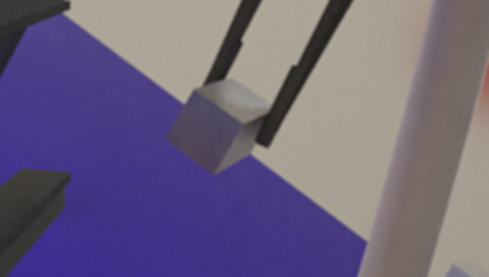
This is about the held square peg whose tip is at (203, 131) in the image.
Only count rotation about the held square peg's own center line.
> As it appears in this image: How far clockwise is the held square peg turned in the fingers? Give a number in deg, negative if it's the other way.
8

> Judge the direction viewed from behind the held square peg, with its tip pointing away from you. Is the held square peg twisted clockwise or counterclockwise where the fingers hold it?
Counterclockwise

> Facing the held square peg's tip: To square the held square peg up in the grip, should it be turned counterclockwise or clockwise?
Counterclockwise

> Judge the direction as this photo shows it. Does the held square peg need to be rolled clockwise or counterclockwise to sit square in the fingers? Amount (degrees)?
Counterclockwise, 8°
